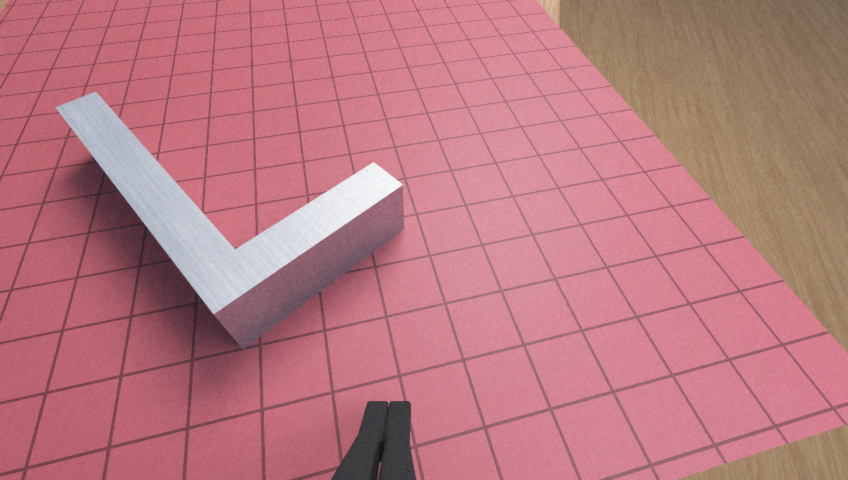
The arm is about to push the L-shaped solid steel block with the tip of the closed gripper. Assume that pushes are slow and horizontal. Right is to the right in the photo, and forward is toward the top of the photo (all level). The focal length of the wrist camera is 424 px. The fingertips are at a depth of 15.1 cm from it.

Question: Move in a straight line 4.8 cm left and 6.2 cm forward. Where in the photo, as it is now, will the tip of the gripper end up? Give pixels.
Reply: (287, 263)

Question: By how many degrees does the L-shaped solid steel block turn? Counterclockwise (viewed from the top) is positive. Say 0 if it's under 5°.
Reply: 0
